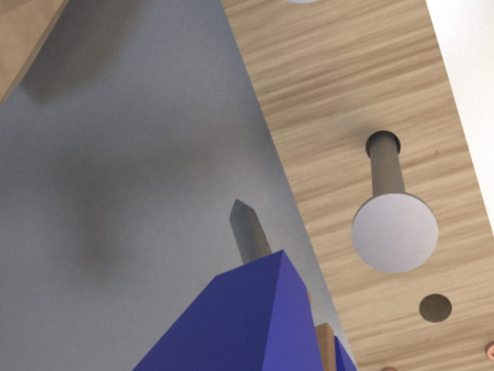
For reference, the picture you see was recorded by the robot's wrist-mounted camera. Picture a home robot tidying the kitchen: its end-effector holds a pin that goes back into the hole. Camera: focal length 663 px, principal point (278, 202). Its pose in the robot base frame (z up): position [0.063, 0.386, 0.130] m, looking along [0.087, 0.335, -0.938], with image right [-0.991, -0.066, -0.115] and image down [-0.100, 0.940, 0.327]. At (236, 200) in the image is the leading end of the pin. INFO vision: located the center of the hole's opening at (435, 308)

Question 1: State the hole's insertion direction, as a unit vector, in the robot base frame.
[0.00, 0.00, -1.00]

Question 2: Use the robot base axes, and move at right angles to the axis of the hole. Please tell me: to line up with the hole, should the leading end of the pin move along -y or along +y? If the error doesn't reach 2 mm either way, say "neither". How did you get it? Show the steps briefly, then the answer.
Move right ≈ 37.2 mm, along [-1.00, -0.03, 0.00]
Move to the far side ≈ 21.3 mm, along [-0.03, 1.00, 0.00]
y: 37.2 × -0.03 + 21.3 × 1.0 = 20.2 mm
Final answer: +y

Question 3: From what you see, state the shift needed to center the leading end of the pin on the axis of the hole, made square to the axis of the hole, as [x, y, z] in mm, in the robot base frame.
[-37.8, 20.0, 0.0]

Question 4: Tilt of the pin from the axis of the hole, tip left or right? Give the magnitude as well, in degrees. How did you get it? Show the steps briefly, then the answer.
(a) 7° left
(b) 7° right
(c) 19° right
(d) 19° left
Tip at (236, 200)
10 mm back along its center line: (246, 226)
If it were straight, that would be at (225, 221)
The difference has a component of 19.6 px right
At about 6.16 px/mm, that's 19.6 / 6.16 = 3.2 mm
Its rear end leans asin(3.2 / 10) = 19° that way, so its tip points left
Final answer: d

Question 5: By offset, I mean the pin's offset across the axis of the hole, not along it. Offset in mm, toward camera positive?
21.3 mm

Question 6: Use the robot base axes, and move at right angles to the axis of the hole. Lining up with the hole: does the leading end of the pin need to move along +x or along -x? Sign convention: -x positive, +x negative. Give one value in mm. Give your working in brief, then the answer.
Move right ≈ 37.2 mm, along [-1.00, -0.03, 0.00]
Move to the far side ≈ 21.3 mm, along [-0.03, 1.00, 0.00]
x: 37.2 × -1.0 + 21.3 × -0.03 = -37.8 mm
Final answer: 37.8

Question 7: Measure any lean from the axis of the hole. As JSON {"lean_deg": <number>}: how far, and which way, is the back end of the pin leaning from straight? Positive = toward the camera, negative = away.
{"lean_deg": -5}

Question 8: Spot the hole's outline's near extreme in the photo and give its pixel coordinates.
(437, 293)

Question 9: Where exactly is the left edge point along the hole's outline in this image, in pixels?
(418, 306)

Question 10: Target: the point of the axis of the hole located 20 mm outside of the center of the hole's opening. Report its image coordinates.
(448, 367)

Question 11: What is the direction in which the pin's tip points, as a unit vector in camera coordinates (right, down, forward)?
[-0.21, -0.41, 0.89]

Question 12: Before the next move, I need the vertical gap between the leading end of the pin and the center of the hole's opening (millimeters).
7.0

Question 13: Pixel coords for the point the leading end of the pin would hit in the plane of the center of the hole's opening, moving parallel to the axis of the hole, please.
(243, 188)
